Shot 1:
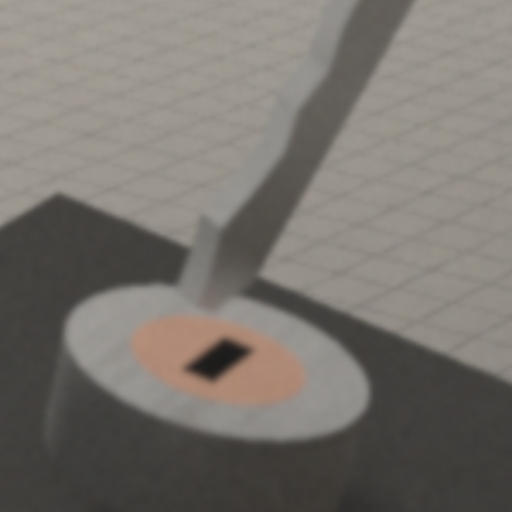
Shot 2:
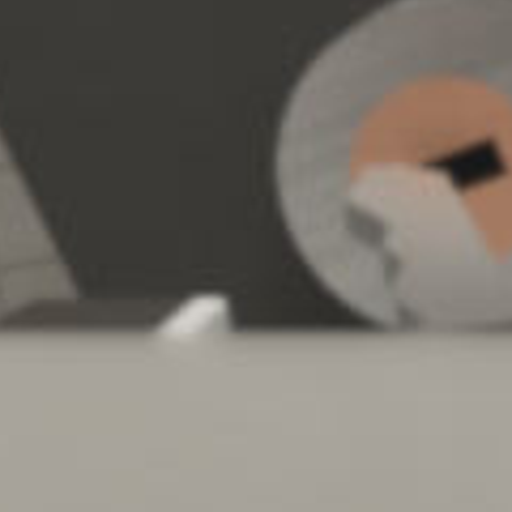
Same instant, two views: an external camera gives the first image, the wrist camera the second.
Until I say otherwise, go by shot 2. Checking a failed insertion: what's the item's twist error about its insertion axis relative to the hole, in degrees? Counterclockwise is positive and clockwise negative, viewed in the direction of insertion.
-21°

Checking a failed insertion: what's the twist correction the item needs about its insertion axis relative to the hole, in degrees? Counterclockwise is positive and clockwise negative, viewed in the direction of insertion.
21°

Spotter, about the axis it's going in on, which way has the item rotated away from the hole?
Clockwise

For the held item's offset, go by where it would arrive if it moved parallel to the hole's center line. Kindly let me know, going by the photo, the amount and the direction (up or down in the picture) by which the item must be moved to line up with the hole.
Down, 0.6 mm

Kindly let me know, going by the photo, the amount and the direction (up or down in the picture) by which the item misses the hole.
Up, 0.6 mm

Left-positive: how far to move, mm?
-3.3 mm

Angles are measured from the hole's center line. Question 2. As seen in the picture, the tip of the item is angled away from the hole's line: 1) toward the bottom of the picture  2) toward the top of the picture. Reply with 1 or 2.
2

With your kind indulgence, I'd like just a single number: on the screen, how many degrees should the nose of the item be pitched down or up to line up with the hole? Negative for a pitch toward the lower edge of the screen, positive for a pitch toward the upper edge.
-4°

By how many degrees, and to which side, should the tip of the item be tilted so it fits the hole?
19° to the right
